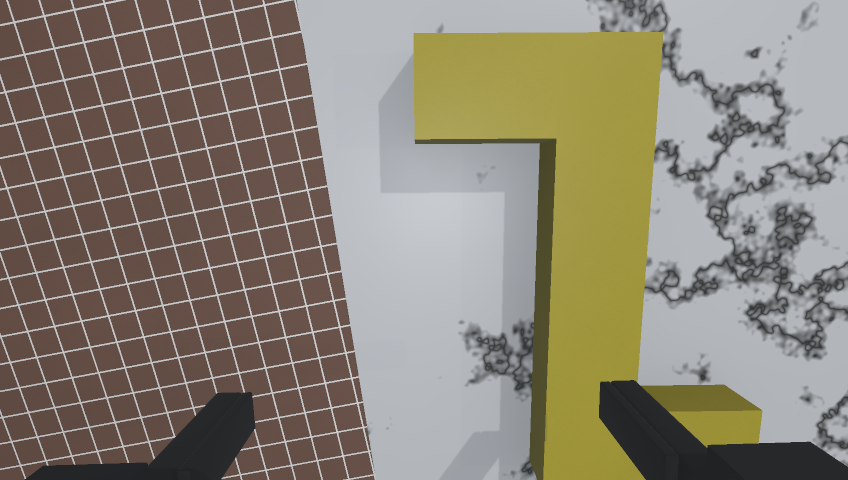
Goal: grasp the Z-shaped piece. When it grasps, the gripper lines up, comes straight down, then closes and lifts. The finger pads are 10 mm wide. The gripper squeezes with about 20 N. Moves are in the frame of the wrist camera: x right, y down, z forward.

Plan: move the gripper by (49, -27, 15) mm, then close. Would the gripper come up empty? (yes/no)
yes

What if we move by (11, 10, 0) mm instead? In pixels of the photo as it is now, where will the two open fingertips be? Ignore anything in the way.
(297, 450) and (641, 440)

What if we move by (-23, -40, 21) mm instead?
(205, 243) and (491, 235)
